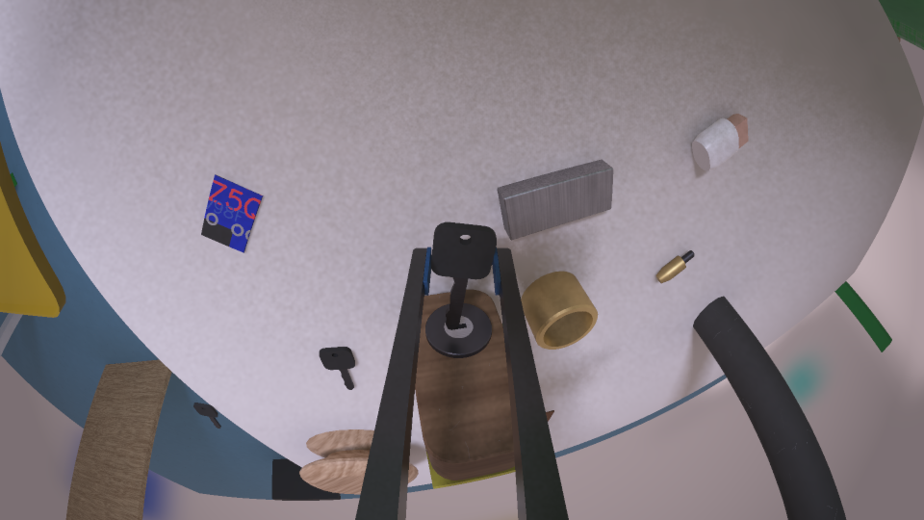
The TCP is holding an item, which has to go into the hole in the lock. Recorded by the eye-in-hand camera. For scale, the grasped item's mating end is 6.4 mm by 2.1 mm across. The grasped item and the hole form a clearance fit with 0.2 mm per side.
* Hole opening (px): x=458, y=326
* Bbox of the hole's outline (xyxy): [450, 323, 467, 330]
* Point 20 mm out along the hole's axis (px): x=458, y=294
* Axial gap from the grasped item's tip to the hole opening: 5.9 mm
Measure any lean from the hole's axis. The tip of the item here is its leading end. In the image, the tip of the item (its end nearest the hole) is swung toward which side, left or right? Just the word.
left
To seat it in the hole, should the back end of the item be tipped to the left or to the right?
left
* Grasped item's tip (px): x=450, y=327
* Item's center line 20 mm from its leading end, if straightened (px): x=449, y=293
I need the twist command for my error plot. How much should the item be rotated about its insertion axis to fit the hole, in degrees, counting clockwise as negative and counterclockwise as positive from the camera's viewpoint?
12.1°
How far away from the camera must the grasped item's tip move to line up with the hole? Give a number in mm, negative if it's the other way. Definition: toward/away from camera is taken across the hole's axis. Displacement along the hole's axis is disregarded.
5.0
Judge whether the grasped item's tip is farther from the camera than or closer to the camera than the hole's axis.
Closer
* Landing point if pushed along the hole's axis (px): x=450, y=336
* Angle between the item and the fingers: 91.0°
